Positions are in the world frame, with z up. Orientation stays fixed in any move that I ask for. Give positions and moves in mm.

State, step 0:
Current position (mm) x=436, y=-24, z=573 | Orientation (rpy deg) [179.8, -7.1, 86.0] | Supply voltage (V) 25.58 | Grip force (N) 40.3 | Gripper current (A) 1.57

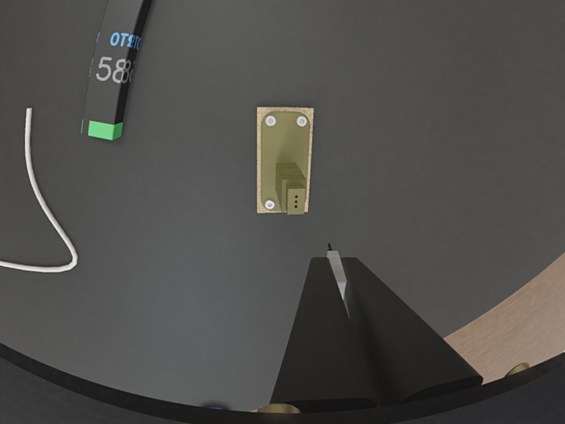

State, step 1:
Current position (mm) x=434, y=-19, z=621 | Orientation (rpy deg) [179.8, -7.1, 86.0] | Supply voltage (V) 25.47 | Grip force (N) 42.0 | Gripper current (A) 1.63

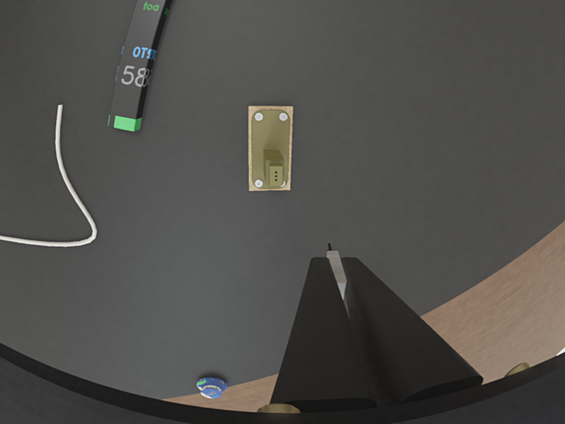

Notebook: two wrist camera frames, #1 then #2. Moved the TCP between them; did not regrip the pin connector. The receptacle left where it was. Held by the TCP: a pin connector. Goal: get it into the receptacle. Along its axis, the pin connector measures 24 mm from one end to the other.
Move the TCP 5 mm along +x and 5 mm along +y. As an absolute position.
x=439, y=-14, z=621
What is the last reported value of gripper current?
1.63 A
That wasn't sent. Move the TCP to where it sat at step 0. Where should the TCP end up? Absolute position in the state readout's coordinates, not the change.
x=436, y=-24, z=573
